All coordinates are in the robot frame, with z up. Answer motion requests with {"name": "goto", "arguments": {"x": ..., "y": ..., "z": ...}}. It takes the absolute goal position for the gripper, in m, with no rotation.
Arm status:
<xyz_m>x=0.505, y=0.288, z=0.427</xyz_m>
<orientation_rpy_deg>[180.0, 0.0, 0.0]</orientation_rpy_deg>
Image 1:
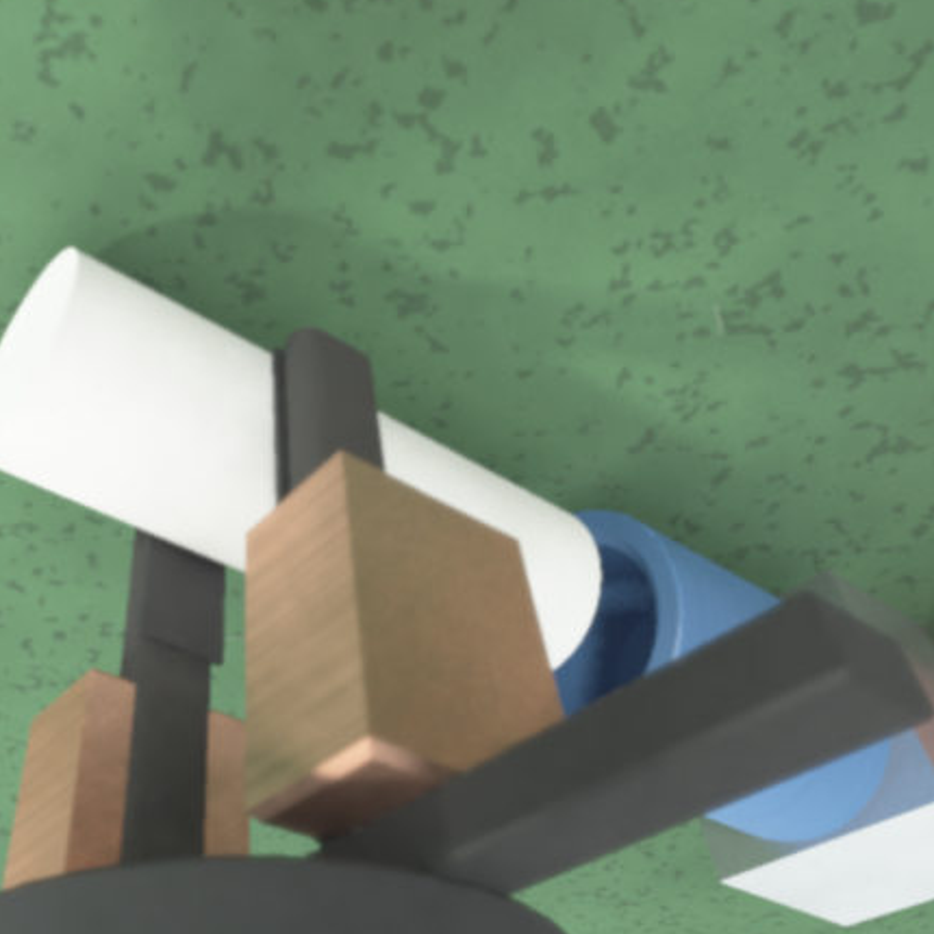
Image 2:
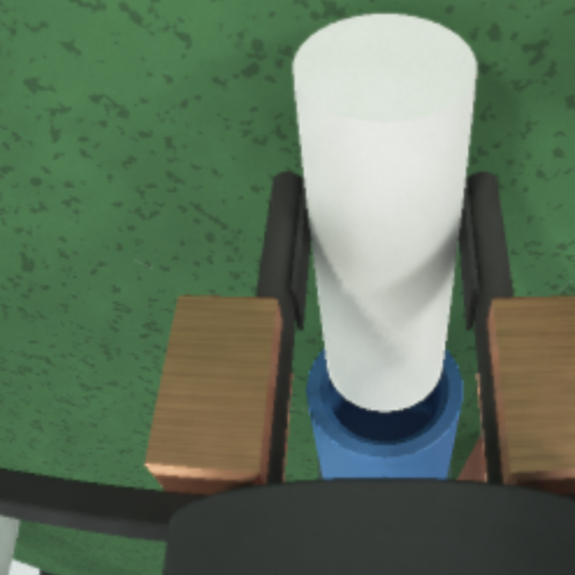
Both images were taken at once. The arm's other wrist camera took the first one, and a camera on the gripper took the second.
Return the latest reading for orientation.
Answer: [180.0, 0.0, 0.0]

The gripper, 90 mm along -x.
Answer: {"name": "goto", "arguments": {"x": 0.415, "y": 0.288, "z": 0.427}}
